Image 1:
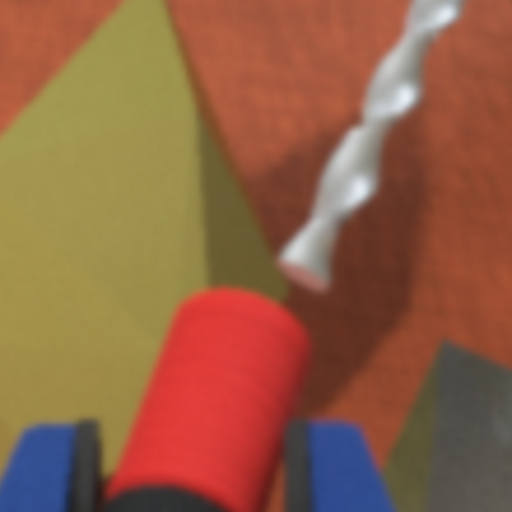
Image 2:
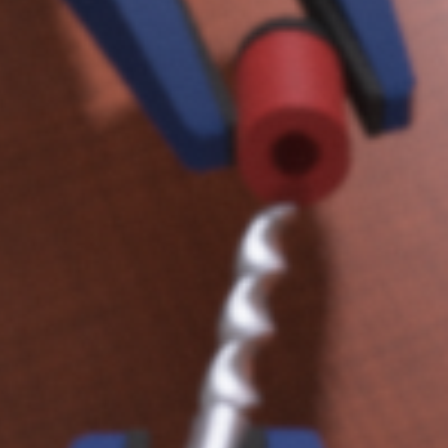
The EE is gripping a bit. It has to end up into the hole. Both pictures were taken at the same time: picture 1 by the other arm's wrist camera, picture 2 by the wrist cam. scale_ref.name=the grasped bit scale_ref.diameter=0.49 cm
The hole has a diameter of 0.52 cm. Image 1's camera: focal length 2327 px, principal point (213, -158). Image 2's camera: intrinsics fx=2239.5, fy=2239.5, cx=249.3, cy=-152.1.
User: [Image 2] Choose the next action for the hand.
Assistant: Swing the bit's back end 8 deg to the right and 3 deg away from the viewer, pivoting on its leading end. Shift the bit 2.8 mm to the right and 1.7 mm toward the viewer. Then guide it straight in.
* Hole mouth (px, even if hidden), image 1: (241, 341)
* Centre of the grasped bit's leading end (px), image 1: (302, 275)
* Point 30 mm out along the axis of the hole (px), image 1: (324, 99)
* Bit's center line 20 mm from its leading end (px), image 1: (382, 117)
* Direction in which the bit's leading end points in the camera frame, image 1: [-0.39, 0.58, -0.71]
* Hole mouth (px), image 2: (295, 156)
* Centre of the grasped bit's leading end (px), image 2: (272, 219)
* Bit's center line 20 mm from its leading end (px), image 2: (249, 317)
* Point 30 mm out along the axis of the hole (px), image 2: (309, 308)
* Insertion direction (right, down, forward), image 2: [-0.02, -0.32, 0.95]
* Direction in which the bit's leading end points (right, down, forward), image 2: [0.11, -0.28, 0.95]
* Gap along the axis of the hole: 9.9 mm
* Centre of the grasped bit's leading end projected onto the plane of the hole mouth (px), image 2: (269, 173)
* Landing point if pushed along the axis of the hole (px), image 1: (275, 362)

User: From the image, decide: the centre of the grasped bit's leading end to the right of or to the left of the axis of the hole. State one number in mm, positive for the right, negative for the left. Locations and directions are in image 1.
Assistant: 3.1

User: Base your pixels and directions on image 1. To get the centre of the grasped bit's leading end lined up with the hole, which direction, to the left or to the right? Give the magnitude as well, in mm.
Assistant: Left, 3.1 mm
